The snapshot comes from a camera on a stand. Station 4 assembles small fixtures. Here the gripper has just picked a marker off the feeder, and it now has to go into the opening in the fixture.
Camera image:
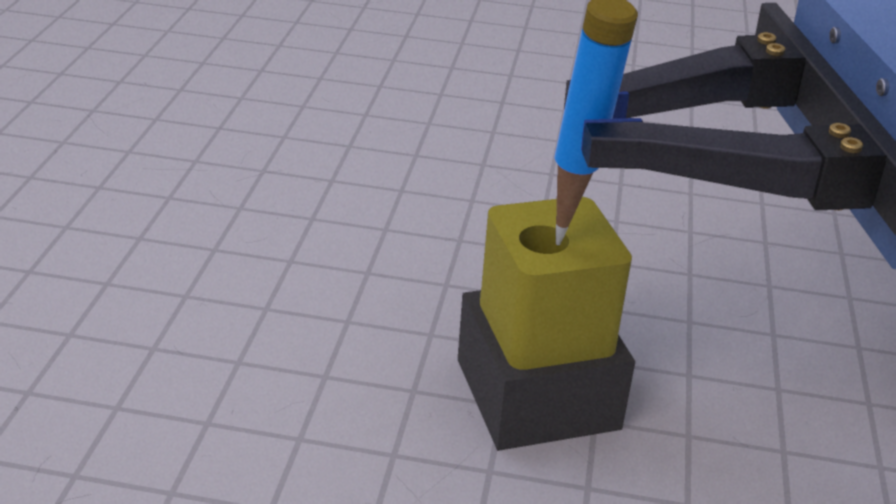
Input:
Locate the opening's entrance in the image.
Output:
(543, 239)
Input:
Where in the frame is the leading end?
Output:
(558, 243)
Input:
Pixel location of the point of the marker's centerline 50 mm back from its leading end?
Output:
(588, 114)
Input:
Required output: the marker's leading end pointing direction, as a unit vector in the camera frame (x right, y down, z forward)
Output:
[-0.11, 0.74, 0.66]
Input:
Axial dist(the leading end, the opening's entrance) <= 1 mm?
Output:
Yes
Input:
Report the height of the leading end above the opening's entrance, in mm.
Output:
0.2 mm
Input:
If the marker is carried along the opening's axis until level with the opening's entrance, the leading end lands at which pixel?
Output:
(557, 244)
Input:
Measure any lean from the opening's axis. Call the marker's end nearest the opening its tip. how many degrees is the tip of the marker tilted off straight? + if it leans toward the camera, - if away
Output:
-5.7°
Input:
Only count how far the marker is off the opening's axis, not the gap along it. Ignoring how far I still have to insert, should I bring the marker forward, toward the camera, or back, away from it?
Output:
I should bring it back.
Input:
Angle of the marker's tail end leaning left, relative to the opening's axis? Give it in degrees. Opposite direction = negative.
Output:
-4.2
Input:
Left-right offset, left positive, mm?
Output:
-4.6 mm
